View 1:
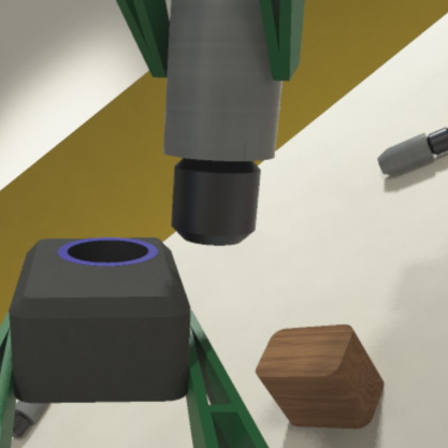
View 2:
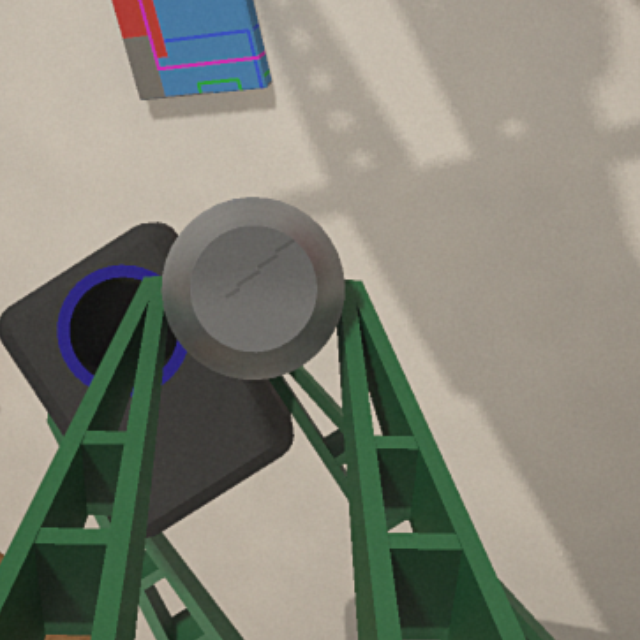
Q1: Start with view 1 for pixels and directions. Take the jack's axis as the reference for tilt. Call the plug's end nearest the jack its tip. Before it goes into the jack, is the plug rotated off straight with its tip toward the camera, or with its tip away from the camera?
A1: It's rotated with its tip toward the camera.

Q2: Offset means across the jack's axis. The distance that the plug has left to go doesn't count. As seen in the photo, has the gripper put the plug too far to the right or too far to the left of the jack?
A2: It has put it too far to the right.

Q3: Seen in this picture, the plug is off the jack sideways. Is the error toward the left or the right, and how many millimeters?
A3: Toward the right, 17.8 mm

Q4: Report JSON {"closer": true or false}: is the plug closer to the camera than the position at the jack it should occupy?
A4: {"closer": true}

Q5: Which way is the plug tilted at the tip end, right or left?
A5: Left

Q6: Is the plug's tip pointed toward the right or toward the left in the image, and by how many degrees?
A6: Toward the left, 2°

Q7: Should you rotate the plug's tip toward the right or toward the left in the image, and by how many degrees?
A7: Toward the right, 2°
